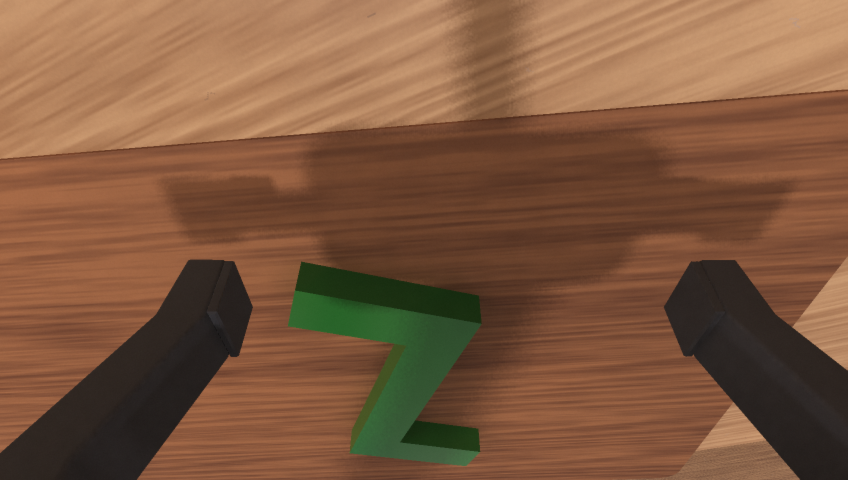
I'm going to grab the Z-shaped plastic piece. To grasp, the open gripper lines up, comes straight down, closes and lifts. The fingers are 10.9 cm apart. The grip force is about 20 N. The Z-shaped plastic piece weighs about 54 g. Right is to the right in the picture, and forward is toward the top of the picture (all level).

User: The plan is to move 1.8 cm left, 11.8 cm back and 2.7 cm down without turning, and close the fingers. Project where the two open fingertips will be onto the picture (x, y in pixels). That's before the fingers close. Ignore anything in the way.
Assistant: (287, 397) and (523, 397)

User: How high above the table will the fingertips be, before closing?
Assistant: 0.7 cm

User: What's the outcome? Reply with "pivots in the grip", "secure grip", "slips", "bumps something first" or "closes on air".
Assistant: secure grip

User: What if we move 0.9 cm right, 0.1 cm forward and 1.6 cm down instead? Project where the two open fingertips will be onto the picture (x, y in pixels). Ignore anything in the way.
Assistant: (291, 234) and (689, 234)

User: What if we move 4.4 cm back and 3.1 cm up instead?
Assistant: (258, 474) and (656, 473)

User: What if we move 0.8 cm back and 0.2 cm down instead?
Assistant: (254, 297) and (662, 297)

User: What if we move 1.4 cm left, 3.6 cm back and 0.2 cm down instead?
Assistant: (230, 350) and (584, 350)

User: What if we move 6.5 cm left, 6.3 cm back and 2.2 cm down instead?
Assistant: (128, 344) and (419, 344)

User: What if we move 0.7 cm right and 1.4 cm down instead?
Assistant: (284, 244) and (684, 244)
